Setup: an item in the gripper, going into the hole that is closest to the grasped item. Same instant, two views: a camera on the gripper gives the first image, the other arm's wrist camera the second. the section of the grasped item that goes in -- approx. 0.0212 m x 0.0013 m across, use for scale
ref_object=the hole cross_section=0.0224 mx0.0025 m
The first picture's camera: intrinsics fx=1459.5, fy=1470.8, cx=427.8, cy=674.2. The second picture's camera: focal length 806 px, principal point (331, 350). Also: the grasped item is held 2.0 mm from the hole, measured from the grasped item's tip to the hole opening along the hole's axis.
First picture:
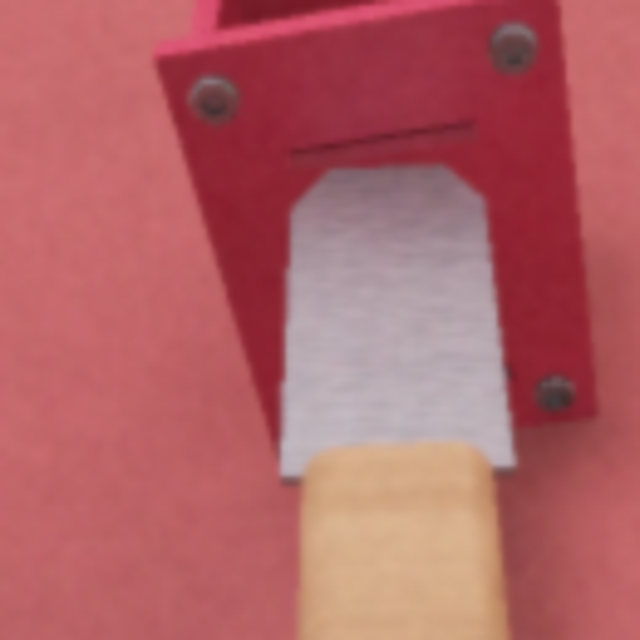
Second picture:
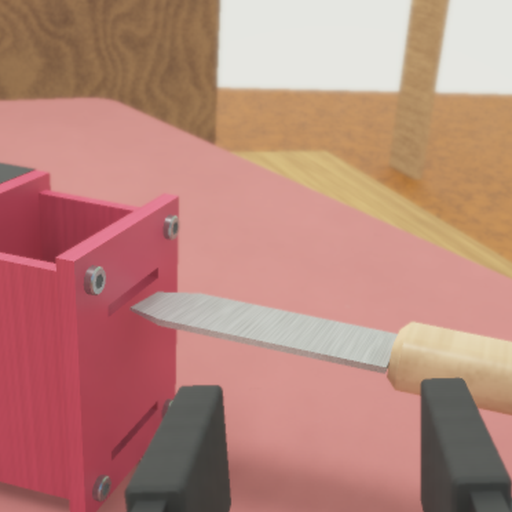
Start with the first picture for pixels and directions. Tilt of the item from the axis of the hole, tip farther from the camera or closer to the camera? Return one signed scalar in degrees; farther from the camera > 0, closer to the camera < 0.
-0.4
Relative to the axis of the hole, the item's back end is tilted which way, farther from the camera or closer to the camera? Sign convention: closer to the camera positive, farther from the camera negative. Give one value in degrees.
-0.4
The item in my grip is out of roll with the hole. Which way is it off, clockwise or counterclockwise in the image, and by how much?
Clockwise, by 7.8°.
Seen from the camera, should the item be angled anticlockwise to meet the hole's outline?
Yes
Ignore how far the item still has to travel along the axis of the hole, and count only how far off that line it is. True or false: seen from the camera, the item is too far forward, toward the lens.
False
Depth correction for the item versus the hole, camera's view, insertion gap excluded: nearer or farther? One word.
nearer
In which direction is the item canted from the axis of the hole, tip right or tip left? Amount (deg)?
1.0° left
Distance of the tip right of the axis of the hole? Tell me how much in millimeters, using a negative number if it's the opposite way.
0.7
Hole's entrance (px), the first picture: (380, 145)
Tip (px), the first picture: (386, 169)
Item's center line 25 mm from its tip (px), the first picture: (391, 297)
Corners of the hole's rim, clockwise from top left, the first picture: (282, 151), (476, 119), (479, 139), (287, 171)
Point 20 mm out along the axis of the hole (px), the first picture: (380, 242)
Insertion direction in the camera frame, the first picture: [-0.02, -0.75, 0.67]
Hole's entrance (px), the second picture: (134, 291)
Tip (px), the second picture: (144, 300)
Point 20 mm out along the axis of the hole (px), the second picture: (226, 309)
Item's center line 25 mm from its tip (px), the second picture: (259, 325)
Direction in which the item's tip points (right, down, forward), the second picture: [-0.97, -0.20, 0.15]
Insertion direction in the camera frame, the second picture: [-0.96, -0.20, 0.17]
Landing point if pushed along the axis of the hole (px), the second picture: (135, 299)
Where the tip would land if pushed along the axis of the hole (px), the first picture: (386, 160)
